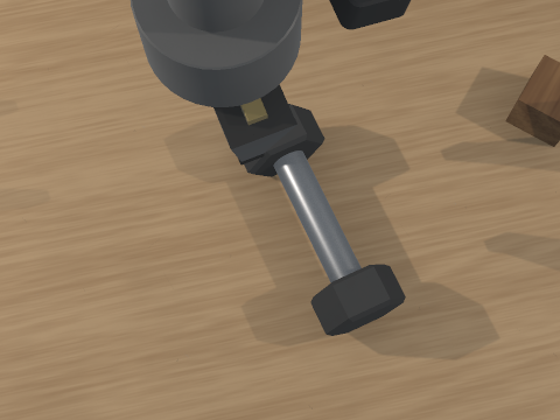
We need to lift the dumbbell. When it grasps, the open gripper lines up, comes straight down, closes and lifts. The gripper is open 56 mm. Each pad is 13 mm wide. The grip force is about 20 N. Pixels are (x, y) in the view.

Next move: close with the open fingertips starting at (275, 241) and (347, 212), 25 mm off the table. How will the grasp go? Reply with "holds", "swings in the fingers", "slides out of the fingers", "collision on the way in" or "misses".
holds
